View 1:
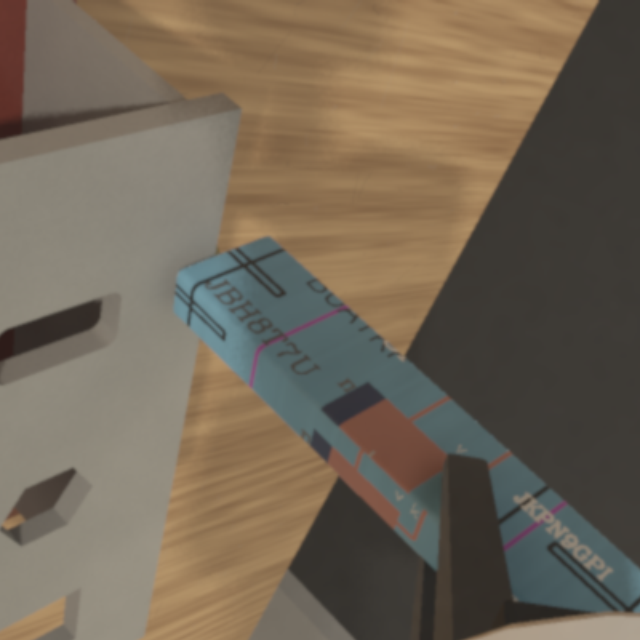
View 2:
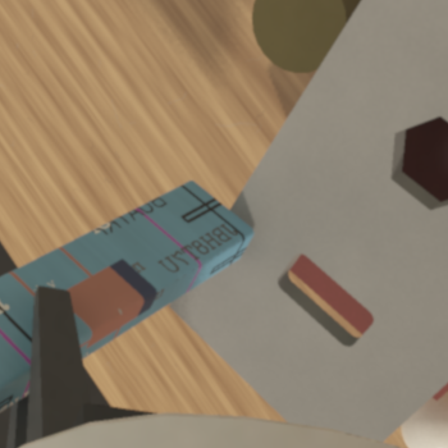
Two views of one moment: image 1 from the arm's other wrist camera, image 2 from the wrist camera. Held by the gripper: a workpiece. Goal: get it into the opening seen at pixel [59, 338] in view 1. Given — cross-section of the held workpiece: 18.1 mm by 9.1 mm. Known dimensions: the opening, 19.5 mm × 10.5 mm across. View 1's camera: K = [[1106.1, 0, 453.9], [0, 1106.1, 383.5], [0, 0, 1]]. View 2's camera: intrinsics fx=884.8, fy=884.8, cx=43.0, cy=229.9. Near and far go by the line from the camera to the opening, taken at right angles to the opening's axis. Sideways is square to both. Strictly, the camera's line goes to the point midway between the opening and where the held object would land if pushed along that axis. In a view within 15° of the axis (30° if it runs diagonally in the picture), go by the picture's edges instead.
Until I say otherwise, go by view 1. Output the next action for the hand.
Twist the workpiece 3 degrees clockwise, as seen from its tail end. Move the workpiece 23.5 mm down in the image and 14.6 mm towards the camera. Then guide it straight in.
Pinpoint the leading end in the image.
(219, 270)
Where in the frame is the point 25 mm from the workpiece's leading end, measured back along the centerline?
(324, 369)
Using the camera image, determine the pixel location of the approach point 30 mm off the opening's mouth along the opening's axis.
(190, 476)
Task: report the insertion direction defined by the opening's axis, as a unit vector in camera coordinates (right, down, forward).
[-0.70, -0.61, 0.37]
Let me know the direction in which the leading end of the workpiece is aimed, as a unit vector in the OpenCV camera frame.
[-0.70, -0.62, 0.36]
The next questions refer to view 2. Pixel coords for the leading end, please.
(216, 218)
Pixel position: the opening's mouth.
(323, 300)
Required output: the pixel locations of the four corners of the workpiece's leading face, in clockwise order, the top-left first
(194, 182), (252, 230), (238, 254), (182, 207)
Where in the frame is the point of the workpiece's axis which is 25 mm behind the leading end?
(142, 260)
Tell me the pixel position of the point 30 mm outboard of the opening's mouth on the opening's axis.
(238, 367)
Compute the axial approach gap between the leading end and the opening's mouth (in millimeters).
0.2
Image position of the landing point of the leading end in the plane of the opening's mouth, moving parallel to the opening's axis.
(217, 217)
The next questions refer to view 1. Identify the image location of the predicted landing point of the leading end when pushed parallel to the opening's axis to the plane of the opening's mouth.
(218, 269)
